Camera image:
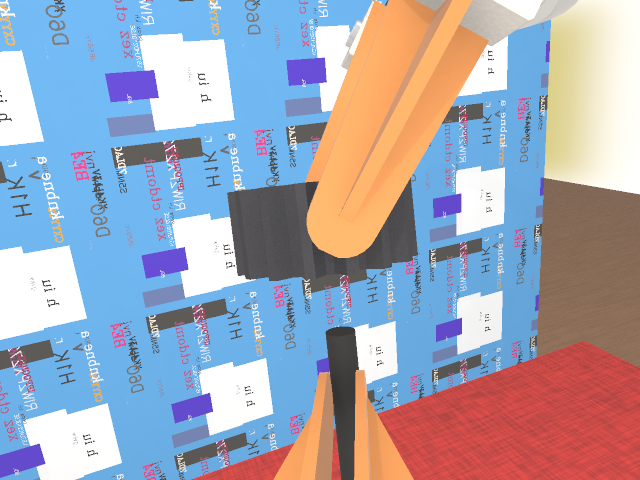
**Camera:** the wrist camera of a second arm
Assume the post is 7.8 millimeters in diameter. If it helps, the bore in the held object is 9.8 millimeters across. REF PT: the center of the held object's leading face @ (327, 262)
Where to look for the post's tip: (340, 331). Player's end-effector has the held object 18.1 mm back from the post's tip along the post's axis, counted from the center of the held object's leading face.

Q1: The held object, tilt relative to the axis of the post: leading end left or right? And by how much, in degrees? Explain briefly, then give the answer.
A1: Leading end at (327, 262)
20 mm back along its center line: (318, 185)
If it were straight, that would be at (319, 185)
The difference has a component of 0.5 px left
At about 3.92 px/mm, that's 0.5 / 3.92 = 0.1 mm
Its rear end leans asin(0.1 / 20) = 0° that way
Answer: 0°
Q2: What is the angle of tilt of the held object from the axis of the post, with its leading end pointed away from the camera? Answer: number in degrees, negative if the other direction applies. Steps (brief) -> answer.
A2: If it were straight, the held object would be seen about 79° from end-on
It's seen about 82° from end-on
Its rear end leans 82 - 79 = 3° away from the camera, so its leading end points toward the camera
Answer: -3
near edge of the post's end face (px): (340, 336)
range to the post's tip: 13.6 cm
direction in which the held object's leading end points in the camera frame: [0.11, 0.99, 0.10]
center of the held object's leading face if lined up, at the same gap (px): (333, 263)
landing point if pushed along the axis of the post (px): (334, 329)
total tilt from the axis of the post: 3°
